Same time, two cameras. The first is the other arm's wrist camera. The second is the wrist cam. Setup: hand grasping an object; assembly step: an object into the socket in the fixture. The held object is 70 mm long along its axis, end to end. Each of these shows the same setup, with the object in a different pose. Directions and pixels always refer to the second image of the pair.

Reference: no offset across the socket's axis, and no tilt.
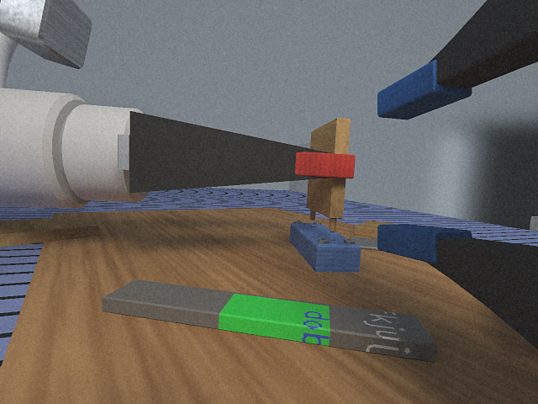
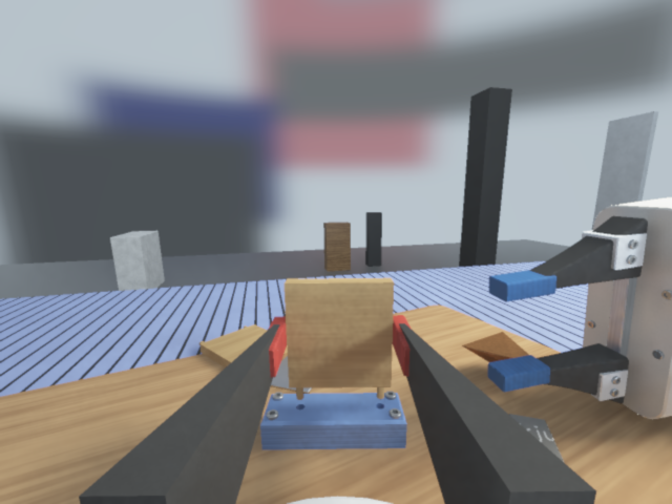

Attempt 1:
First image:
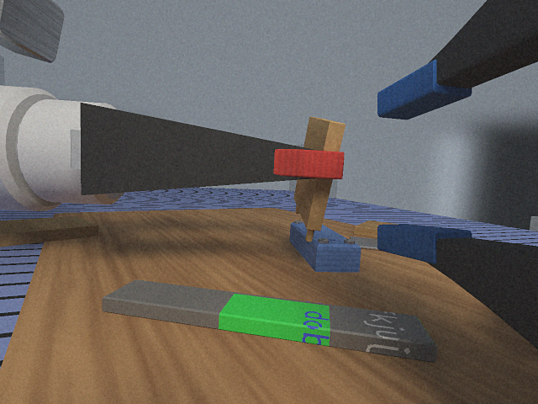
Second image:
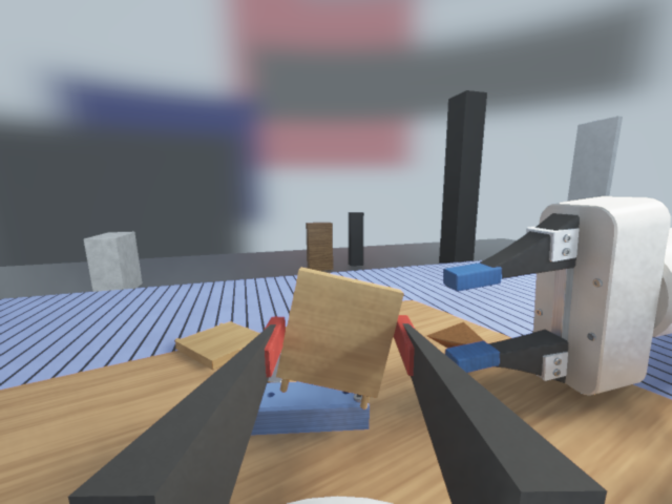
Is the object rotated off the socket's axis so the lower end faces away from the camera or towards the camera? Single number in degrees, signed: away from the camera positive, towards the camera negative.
-4
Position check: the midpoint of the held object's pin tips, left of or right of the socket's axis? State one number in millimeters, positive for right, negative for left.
+8.6
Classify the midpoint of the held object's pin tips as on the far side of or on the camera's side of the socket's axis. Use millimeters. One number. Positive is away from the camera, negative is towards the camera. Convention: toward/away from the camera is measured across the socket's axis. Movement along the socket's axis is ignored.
-16.5
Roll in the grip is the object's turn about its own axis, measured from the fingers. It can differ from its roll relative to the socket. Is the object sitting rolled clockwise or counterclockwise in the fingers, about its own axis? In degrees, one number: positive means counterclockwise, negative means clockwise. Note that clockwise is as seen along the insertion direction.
+1
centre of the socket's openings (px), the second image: (308, 393)
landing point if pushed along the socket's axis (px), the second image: (323, 409)
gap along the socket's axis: 6.5 mm

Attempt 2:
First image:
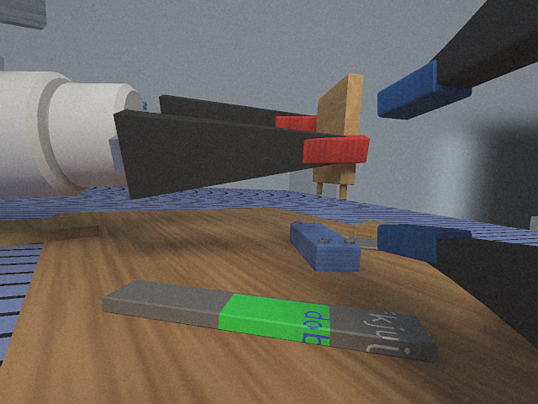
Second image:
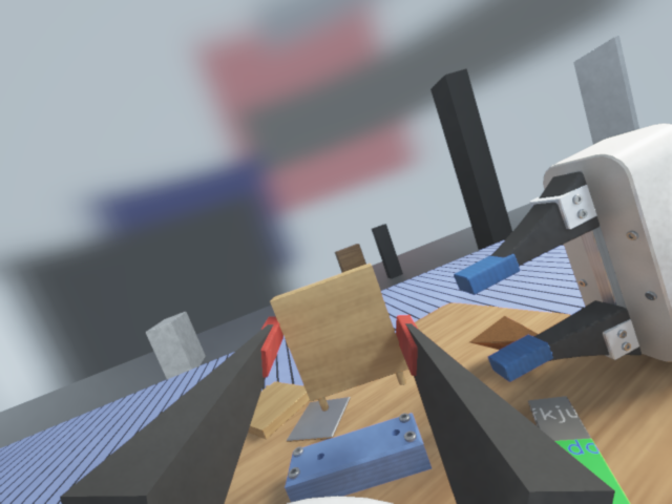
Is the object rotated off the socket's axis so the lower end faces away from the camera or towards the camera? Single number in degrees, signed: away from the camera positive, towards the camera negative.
0
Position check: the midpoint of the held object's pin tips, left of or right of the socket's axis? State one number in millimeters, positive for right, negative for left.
+13.0
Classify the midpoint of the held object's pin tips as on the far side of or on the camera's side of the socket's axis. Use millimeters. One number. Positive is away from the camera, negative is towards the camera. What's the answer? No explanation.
-2.4
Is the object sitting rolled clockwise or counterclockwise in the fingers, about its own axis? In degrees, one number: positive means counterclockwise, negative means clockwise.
-1
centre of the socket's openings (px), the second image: (357, 444)
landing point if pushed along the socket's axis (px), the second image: (379, 437)
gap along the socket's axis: 26.7 mm
